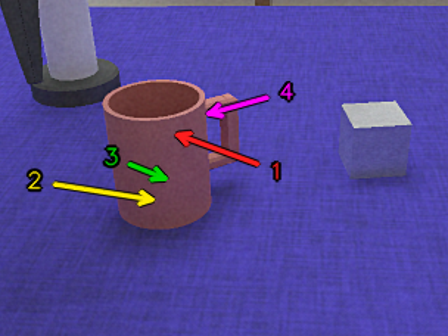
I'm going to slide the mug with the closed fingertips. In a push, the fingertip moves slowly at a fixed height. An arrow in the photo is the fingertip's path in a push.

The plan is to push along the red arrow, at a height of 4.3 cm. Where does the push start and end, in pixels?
From (257, 163) to (177, 134)

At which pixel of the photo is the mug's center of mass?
(168, 157)

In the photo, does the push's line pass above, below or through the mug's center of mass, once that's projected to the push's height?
Above it

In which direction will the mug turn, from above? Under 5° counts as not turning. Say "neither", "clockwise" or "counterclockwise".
counterclockwise
